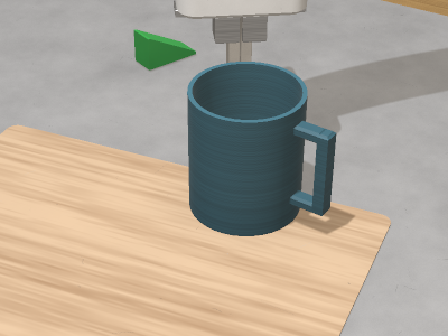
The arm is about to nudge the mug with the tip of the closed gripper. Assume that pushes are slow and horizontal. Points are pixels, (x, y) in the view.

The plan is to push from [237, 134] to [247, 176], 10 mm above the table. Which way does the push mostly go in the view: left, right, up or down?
down

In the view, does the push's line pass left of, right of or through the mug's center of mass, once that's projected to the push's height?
Through it

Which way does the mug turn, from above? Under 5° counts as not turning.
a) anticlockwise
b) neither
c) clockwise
b
